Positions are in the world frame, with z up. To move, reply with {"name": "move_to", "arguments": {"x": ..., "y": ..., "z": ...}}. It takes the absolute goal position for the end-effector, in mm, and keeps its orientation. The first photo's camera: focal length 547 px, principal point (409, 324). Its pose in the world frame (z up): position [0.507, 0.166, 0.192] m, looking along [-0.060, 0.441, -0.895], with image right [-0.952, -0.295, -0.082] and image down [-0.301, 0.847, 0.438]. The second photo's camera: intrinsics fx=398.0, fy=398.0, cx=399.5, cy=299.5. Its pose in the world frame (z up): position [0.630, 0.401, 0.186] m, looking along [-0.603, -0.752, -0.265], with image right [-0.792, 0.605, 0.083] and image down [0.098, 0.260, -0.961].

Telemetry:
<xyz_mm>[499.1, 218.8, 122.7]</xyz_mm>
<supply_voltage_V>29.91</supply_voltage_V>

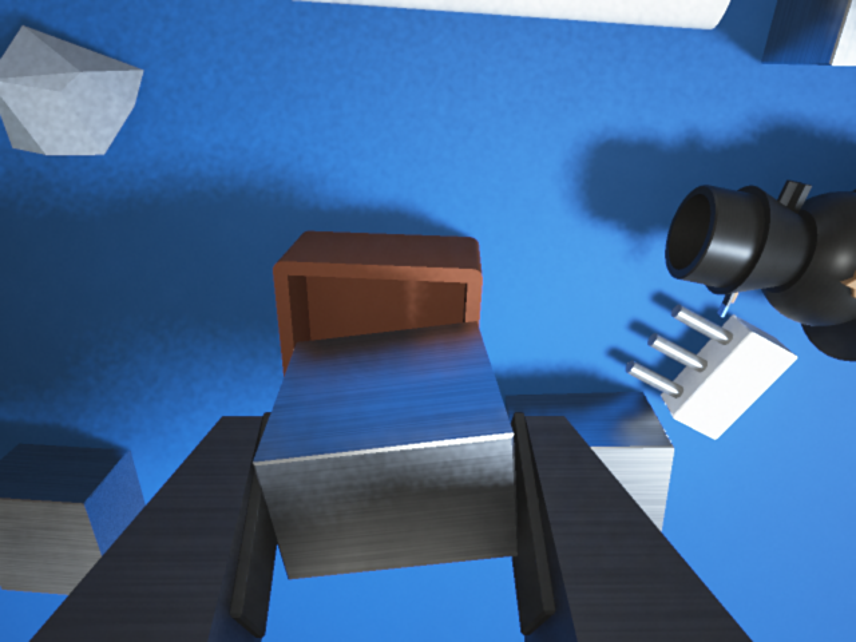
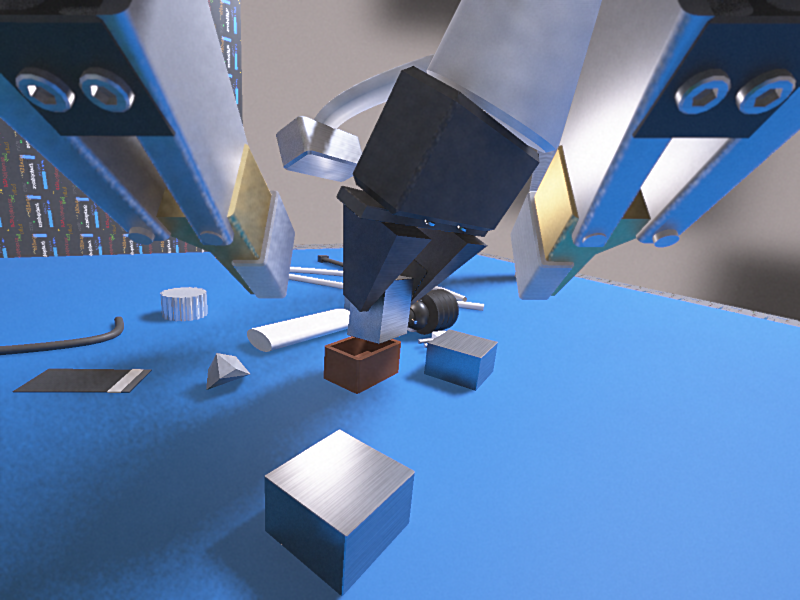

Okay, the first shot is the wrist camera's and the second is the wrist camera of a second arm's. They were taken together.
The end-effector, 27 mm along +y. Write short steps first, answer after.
Now at [499.1, 218.8, 122.7]
Move by [0.0, 27.0, 0.0]
x: 499.1 + 0.0 = 499.1
y: 218.8 + 27.0 = 245.8
z: 122.7 + 0.0 = 122.7
Answer: {"name": "move_to", "arguments": {"x": 499.1, "y": 245.8, "z": 122.7}}
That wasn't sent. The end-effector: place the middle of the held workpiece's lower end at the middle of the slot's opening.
{"name": "move_to", "arguments": {"x": 504.9, "y": 213.5, "z": 115.8}}
